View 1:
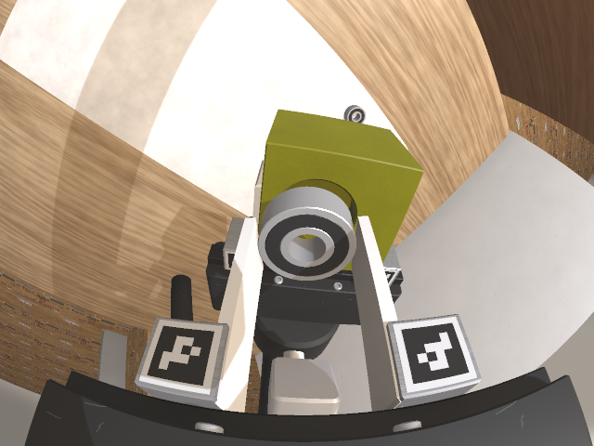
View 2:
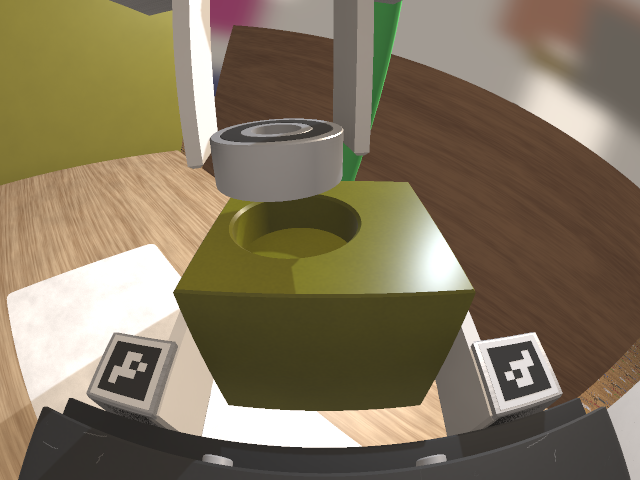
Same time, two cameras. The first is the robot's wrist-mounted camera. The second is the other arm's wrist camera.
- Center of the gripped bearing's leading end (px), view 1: (306, 225)
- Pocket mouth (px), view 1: (314, 217)
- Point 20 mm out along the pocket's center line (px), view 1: (316, 252)
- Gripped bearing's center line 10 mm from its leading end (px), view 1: (307, 244)
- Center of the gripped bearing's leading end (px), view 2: (278, 175)
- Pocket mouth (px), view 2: (294, 219)
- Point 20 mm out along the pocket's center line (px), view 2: (291, 142)
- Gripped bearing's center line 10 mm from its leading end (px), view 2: (276, 136)
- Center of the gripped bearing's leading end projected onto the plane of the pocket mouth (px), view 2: (281, 213)
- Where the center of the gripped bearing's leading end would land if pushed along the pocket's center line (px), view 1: (306, 208)
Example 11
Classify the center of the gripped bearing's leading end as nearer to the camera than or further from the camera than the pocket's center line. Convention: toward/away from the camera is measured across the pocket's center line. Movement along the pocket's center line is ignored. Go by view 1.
Nearer
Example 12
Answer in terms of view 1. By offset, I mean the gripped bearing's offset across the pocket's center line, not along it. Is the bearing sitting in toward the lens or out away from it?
in
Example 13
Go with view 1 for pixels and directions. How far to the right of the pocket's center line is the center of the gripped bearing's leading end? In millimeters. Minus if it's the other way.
-3
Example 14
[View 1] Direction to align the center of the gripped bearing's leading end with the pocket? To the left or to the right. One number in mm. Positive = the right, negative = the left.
3
